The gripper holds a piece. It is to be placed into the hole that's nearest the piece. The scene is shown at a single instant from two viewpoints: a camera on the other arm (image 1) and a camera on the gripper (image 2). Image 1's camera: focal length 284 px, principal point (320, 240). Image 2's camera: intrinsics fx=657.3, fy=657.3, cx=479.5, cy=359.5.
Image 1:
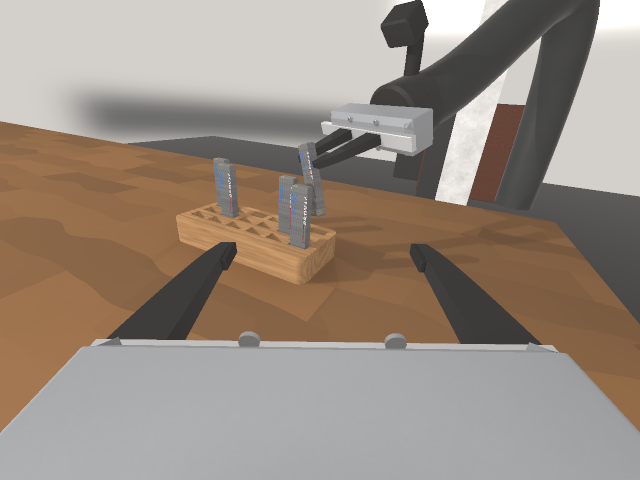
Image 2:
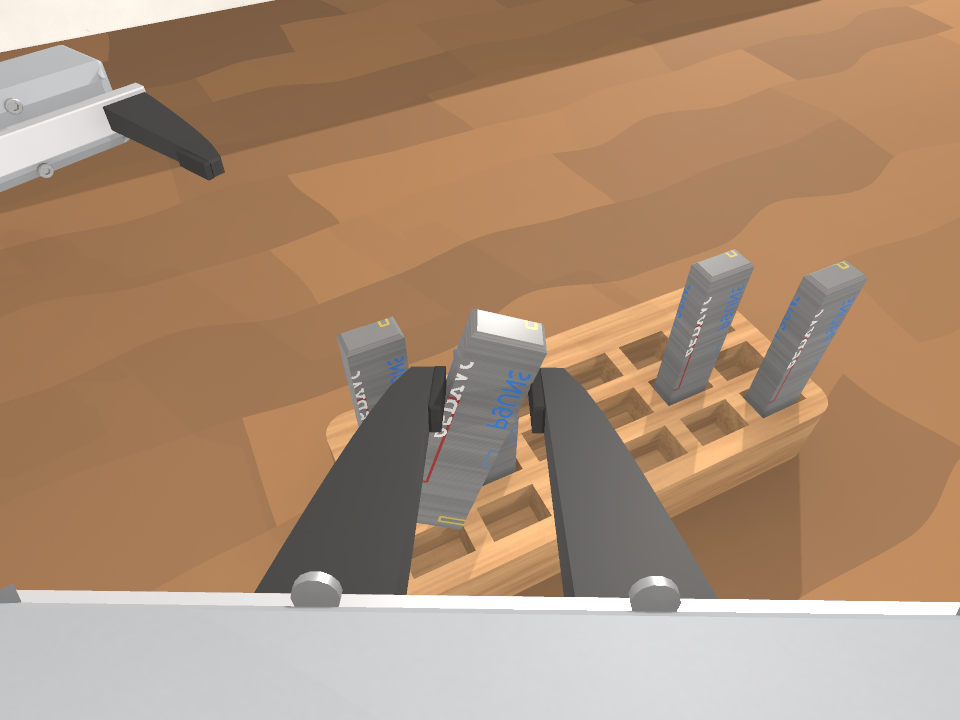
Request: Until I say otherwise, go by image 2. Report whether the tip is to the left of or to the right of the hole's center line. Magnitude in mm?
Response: 0 mm

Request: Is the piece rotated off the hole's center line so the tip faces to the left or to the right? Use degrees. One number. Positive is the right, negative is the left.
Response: -16.7

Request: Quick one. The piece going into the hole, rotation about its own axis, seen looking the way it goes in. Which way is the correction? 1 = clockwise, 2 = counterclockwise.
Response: 2

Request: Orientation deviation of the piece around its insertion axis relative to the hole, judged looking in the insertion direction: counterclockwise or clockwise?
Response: clockwise

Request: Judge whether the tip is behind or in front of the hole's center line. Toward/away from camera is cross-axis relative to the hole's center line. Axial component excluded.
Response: behind

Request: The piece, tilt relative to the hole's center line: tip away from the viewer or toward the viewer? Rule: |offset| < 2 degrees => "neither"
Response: toward
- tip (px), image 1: (318, 215)
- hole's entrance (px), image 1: (318, 231)
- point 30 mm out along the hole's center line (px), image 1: (320, 199)
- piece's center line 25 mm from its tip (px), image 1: (313, 187)
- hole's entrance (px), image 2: (436, 546)
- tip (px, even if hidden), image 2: (432, 513)
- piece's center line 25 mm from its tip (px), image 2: (458, 450)
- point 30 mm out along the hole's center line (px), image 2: (429, 486)
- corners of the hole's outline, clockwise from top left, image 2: (398, 542), (458, 516), (475, 550), (413, 579)
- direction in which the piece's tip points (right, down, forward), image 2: [-0.28, 0.70, 0.66]
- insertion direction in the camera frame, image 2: [0.00, 0.66, 0.75]
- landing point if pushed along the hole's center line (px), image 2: (435, 543)
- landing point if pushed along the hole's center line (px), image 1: (317, 231)
